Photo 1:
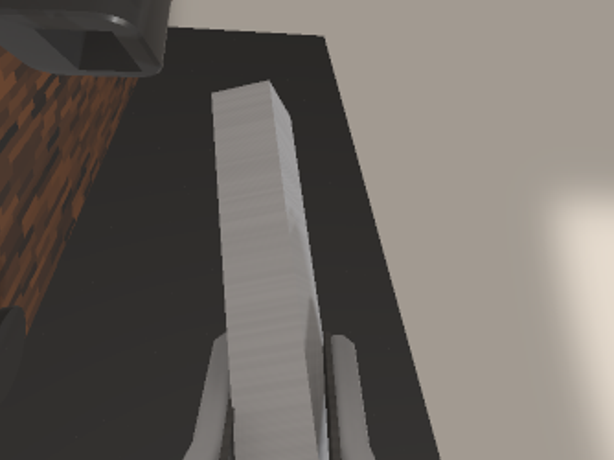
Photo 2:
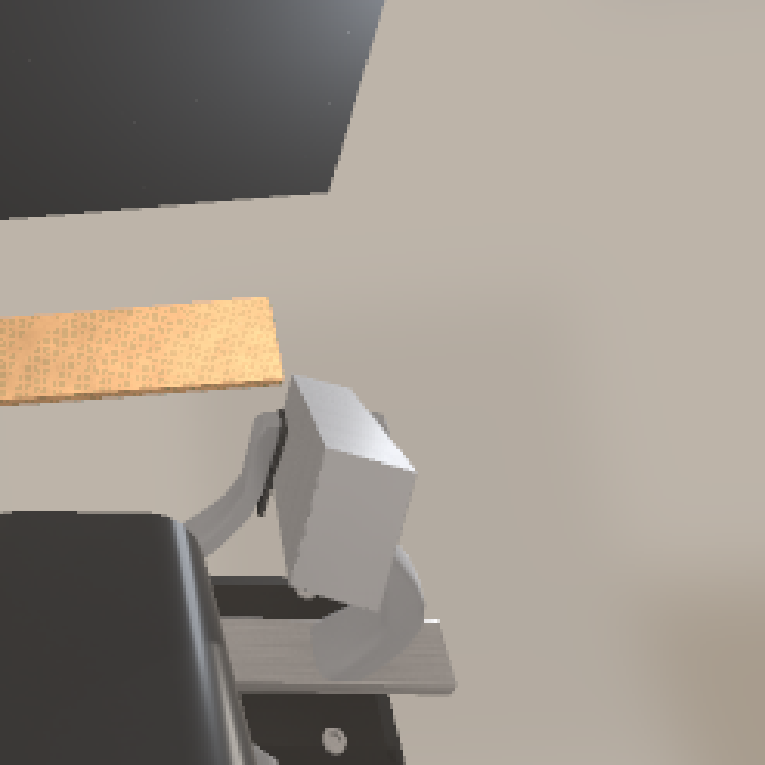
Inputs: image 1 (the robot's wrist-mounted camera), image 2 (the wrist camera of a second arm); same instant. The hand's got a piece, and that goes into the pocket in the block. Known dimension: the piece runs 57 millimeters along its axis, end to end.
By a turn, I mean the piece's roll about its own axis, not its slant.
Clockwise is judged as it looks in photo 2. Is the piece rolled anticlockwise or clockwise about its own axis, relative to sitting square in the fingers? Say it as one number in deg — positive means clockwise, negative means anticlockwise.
13.1
